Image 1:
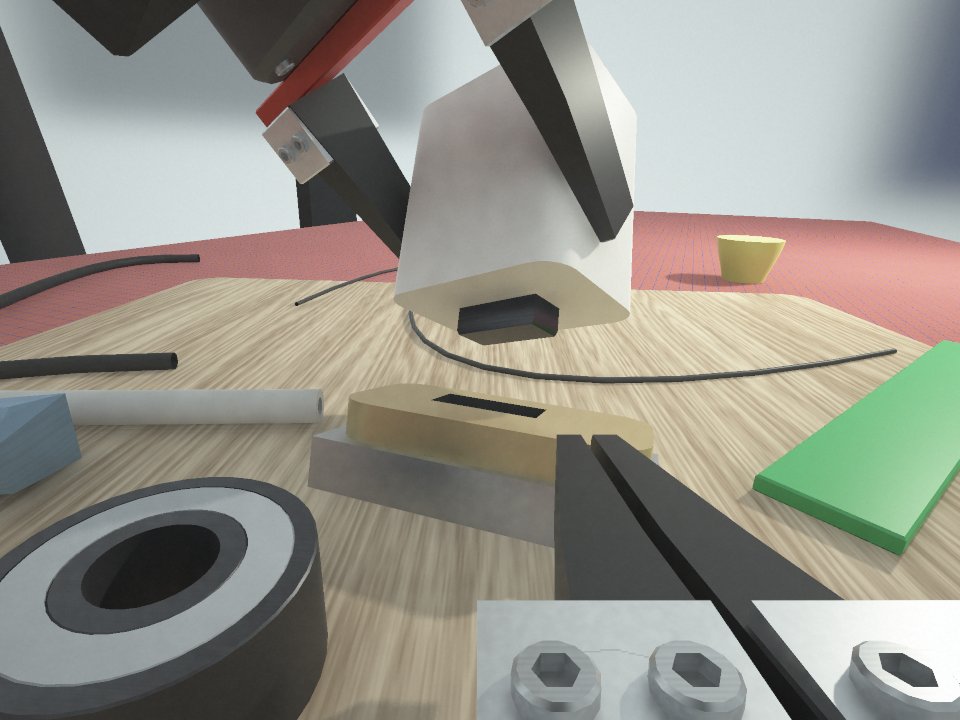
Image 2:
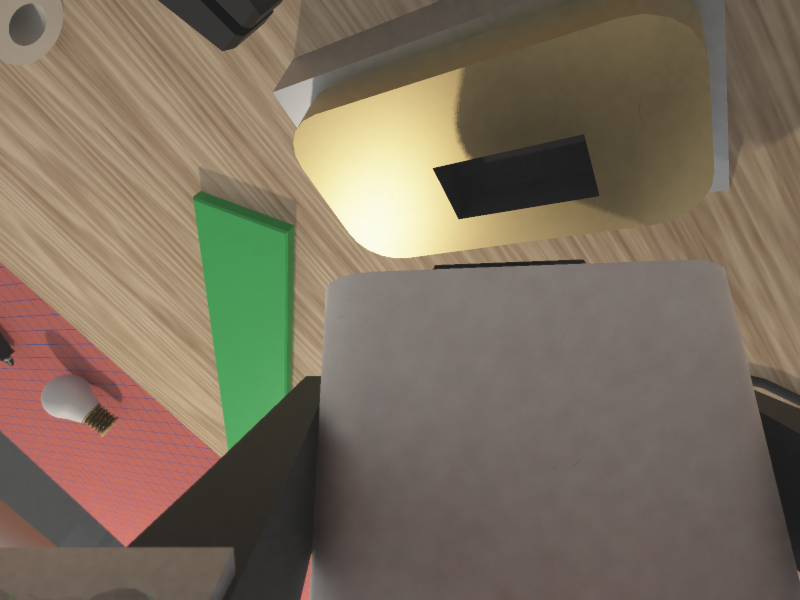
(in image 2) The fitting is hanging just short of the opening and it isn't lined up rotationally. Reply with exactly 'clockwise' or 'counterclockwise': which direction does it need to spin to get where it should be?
counterclockwise
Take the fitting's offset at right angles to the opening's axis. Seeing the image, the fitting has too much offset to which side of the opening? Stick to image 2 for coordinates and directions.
The right
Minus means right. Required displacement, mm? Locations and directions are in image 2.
1 mm
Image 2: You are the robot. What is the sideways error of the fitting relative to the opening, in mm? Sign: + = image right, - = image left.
+1 mm
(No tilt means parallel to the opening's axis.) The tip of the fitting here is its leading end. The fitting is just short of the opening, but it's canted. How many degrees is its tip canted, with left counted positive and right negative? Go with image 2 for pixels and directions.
+13.2°
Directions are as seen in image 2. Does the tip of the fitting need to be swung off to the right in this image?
Yes.
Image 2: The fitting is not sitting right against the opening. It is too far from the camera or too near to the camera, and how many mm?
Too far from the camera, by 5 mm.
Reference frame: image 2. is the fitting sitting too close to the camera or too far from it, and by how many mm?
too far from the camera, 5 mm
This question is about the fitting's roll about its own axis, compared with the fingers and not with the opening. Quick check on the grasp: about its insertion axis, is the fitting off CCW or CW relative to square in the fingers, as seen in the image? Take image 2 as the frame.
CCW
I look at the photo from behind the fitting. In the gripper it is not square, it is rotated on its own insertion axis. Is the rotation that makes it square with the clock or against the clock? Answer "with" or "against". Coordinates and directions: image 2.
with
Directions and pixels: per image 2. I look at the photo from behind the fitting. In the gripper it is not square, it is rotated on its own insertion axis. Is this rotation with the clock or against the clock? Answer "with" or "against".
against
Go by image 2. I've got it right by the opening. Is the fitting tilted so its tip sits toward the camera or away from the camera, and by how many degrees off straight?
Tip toward the camera, 15.0°
